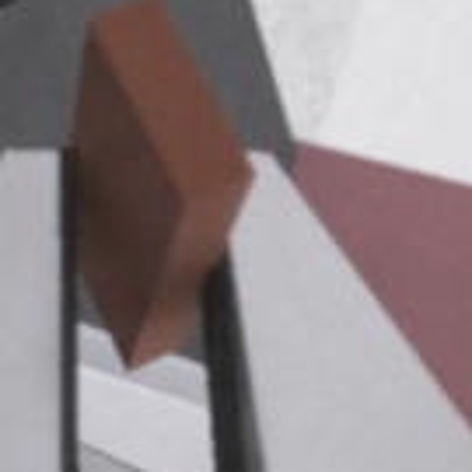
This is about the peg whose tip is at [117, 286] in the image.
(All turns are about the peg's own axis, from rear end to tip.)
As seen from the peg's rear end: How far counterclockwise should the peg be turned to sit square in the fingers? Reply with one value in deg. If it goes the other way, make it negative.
-25
